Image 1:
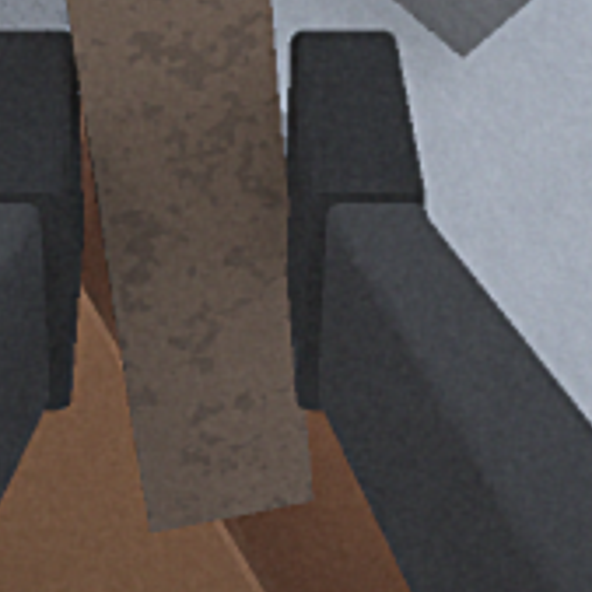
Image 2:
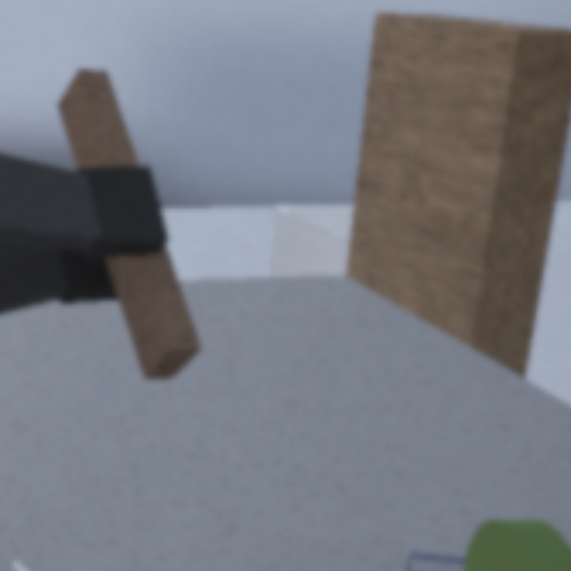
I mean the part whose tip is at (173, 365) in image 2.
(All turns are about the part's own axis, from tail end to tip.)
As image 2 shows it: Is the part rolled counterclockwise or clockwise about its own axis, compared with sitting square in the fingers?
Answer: clockwise
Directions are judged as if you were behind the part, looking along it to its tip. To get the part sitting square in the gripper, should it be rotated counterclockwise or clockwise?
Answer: clockwise
